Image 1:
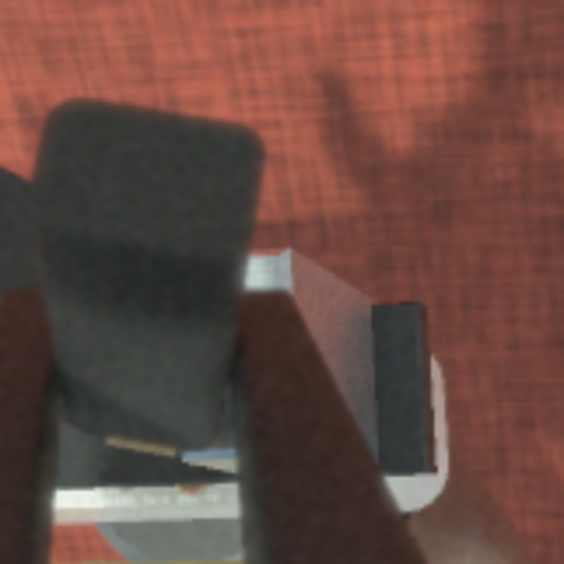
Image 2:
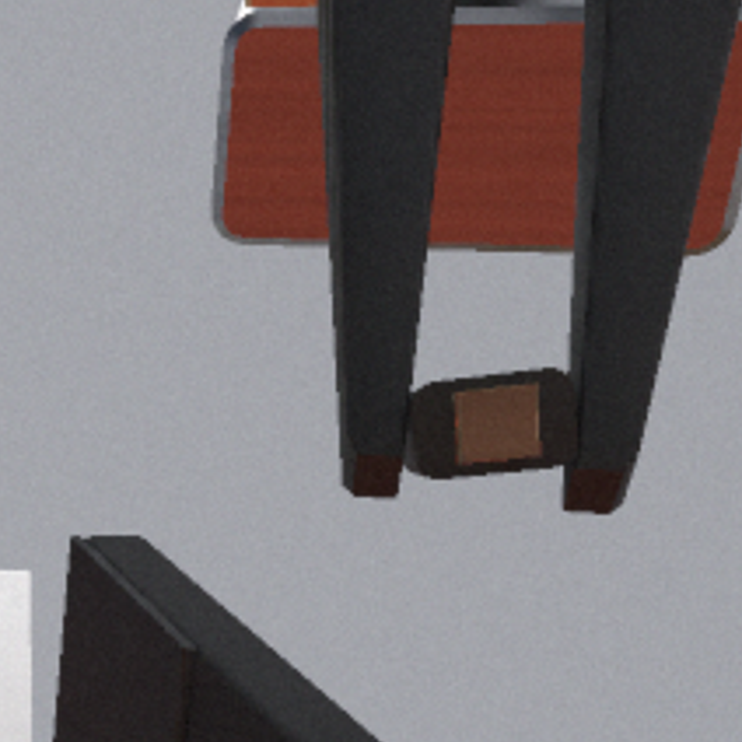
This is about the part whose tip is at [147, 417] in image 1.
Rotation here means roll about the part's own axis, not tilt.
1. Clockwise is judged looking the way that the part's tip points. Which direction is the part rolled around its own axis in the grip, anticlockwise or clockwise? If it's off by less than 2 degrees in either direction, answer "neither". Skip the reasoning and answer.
Clockwise
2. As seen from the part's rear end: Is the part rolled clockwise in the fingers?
Yes
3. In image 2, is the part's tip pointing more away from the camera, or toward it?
Toward
